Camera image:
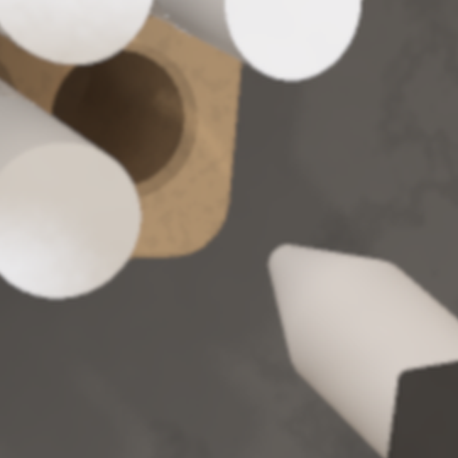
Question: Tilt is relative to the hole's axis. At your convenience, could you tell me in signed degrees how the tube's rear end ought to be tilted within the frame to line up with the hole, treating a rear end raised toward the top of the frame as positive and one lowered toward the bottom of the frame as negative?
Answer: +9°
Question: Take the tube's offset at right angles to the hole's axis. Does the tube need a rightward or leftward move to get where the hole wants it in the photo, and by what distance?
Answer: Leftward, 1 mm
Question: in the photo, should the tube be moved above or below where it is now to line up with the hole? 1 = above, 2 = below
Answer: 1
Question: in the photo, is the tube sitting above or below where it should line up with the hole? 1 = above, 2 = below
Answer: 2
